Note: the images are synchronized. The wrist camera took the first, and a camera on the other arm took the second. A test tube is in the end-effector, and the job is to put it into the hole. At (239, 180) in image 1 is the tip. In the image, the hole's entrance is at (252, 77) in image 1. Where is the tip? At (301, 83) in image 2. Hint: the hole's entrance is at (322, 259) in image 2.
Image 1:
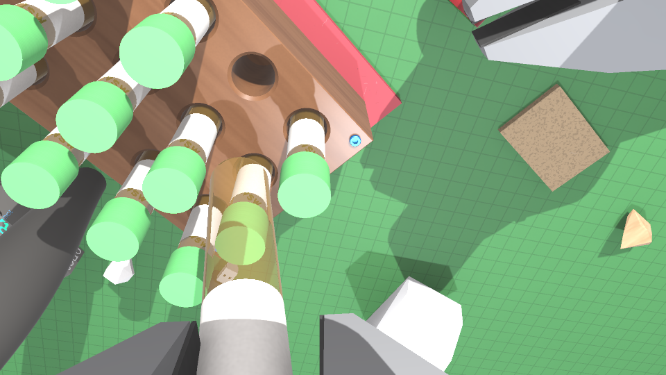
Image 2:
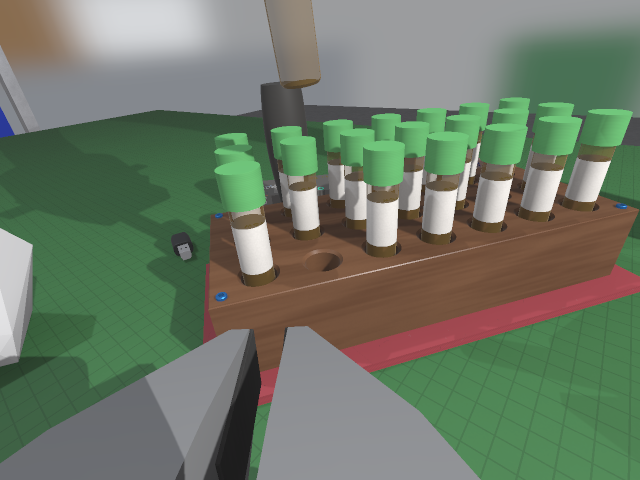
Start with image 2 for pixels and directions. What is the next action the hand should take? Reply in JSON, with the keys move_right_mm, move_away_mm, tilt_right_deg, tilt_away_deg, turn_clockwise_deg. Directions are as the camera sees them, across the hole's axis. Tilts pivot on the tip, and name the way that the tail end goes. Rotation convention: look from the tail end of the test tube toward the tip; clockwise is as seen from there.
{"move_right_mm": 2.4, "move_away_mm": 4.3, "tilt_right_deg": 4, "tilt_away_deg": 7, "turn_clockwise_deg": 0}
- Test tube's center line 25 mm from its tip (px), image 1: (241, 242)
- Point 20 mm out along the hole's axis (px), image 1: (246, 96)
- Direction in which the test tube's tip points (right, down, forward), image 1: [-0.17, -0.53, 0.83]
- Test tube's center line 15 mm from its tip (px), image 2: (293, 33)
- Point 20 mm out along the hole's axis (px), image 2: (319, 222)
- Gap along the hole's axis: 76.2 mm
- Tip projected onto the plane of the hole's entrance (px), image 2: (317, 265)
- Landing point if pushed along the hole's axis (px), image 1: (265, 77)
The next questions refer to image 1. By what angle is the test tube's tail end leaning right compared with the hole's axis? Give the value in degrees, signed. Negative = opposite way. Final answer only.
8
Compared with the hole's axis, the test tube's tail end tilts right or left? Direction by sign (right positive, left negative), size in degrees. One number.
8
